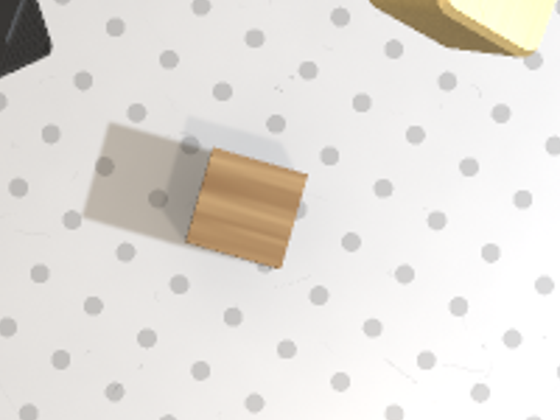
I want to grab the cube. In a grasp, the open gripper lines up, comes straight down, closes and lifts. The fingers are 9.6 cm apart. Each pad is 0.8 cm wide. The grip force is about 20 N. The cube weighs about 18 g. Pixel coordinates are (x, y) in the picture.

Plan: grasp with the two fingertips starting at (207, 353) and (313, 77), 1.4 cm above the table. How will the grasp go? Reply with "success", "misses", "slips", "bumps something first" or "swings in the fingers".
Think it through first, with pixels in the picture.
Way in: clear.
The fingers overlap it by 1.7 cm from their tips.
Width at the pads: 3.1 cm
Once gripped, the pads press on it about 5° from head-on.
Weight: about 18 g
Center of mass: (244, 209), 0.6 cm horizontally from the middle of where it's gripped
The pads can hold that.
Answer: success
